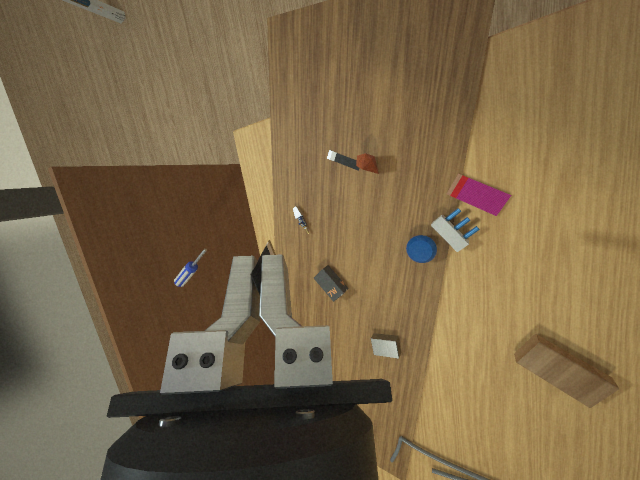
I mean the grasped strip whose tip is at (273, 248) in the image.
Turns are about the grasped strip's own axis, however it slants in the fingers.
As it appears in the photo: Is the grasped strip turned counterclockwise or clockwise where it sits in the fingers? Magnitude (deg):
Counterclockwise, 17.1°
